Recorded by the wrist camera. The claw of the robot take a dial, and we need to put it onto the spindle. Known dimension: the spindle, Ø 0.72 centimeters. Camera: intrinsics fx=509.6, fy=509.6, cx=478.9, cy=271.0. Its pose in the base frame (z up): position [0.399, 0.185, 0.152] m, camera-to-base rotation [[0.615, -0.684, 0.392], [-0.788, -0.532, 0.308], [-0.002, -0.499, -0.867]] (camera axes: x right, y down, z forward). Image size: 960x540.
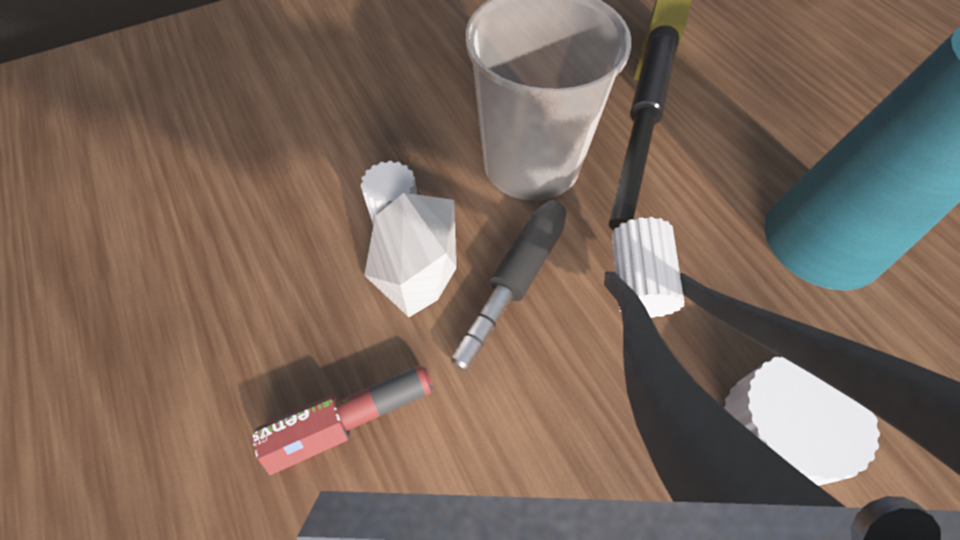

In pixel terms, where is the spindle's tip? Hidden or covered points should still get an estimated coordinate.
(620, 225)

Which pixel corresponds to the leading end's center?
(641, 232)

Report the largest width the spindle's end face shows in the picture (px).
24 px

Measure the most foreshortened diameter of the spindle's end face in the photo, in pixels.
14 px

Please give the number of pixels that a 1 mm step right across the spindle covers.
3.3

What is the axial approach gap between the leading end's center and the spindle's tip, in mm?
3.7 mm

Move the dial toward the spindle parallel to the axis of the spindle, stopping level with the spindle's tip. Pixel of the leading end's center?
(643, 223)

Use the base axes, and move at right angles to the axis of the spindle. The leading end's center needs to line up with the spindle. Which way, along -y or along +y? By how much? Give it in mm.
+y, 5.8 mm

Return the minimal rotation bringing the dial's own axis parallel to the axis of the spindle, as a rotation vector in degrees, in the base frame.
[-1, 4, -17]

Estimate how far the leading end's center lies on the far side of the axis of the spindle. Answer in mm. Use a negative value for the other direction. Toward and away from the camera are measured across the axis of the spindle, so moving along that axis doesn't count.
-3.3

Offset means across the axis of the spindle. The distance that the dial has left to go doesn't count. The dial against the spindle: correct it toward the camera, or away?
away

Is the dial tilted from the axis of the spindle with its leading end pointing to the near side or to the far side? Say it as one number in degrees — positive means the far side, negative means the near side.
-6

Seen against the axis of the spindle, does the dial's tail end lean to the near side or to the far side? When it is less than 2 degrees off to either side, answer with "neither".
Far side

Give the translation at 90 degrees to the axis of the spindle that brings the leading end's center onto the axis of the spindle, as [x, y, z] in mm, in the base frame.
[-2.1, 5.8, -4.1]

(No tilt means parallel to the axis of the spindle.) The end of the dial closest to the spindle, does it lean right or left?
It leans left.

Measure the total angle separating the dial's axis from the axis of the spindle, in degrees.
17 degrees
